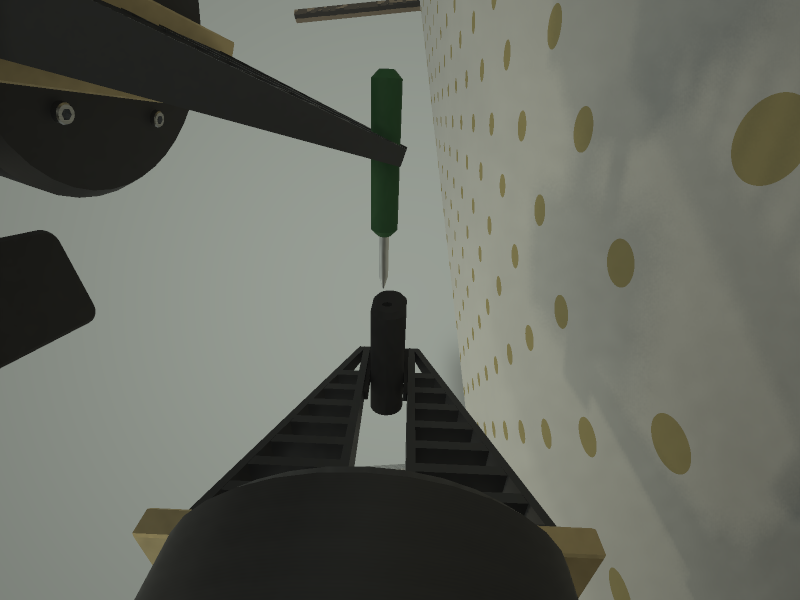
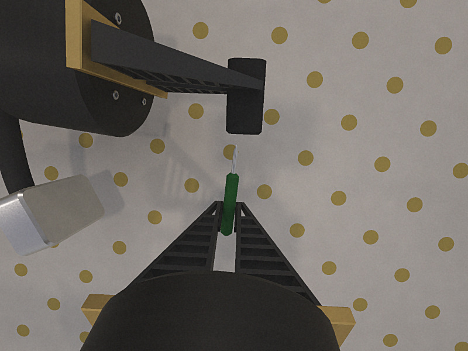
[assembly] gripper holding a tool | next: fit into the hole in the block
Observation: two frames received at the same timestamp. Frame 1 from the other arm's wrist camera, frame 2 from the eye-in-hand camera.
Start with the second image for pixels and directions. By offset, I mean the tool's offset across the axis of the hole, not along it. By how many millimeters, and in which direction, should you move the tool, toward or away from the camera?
1 mm away from the camera
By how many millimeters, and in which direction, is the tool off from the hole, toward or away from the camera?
1 mm toward the camera
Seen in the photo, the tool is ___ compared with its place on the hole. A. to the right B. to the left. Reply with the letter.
B
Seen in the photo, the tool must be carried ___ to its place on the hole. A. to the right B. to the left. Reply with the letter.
A
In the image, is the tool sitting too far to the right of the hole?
No
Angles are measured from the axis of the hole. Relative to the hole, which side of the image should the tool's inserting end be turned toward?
Left
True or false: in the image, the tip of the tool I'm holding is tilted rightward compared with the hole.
True
